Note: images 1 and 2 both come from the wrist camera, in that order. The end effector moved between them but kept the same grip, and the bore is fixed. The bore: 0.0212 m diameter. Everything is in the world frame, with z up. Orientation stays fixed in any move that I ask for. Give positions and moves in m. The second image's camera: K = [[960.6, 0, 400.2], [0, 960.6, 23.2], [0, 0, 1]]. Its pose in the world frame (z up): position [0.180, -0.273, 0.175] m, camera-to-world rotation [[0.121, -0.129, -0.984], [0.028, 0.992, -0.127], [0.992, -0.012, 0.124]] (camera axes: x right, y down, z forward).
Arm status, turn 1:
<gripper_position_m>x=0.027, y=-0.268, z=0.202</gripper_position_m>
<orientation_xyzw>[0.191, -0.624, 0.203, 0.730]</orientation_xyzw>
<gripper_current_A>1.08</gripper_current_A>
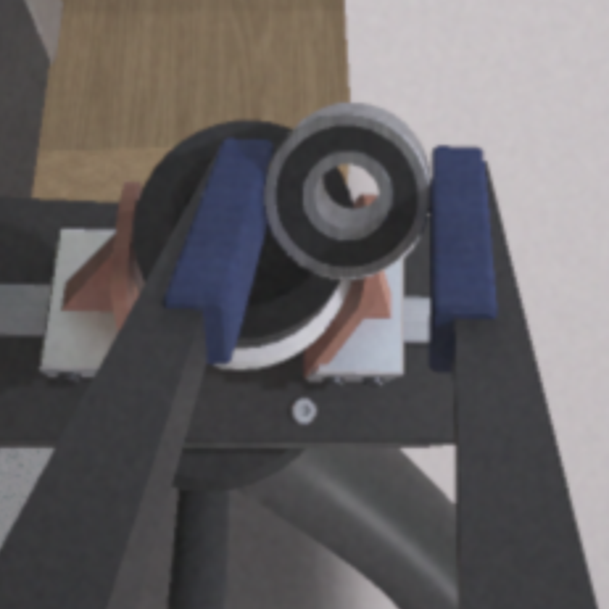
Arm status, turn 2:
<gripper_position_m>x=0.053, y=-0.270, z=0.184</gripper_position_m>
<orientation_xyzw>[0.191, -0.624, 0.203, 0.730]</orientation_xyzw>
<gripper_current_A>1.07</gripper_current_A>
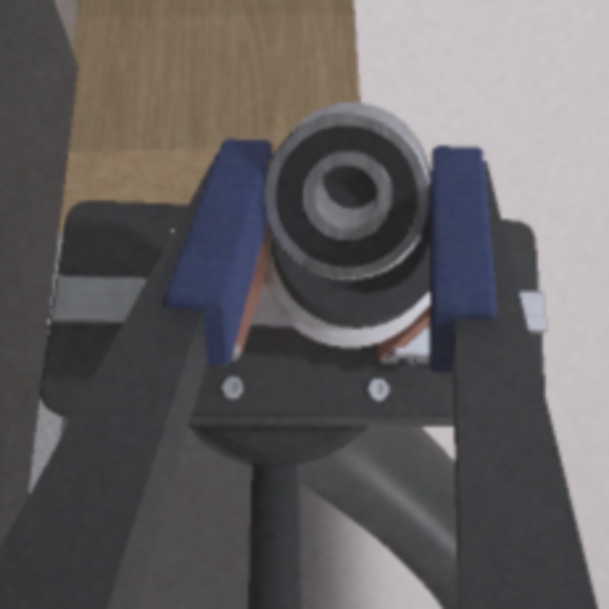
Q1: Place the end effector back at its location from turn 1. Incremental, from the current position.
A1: x=-0.026, y=0.002, z=0.018
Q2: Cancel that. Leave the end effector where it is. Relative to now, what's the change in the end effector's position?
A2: x=0.000, y=0.000, z=0.000
